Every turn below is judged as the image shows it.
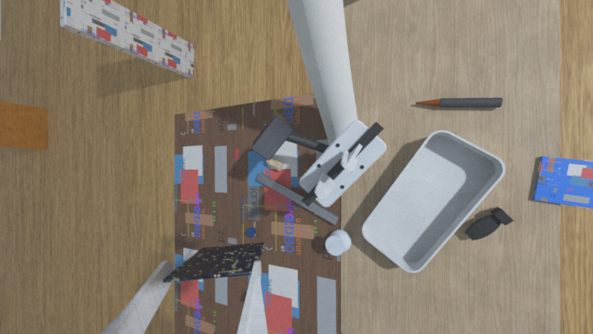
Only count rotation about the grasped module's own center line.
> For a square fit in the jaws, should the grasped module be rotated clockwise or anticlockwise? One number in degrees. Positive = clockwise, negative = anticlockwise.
+5.1
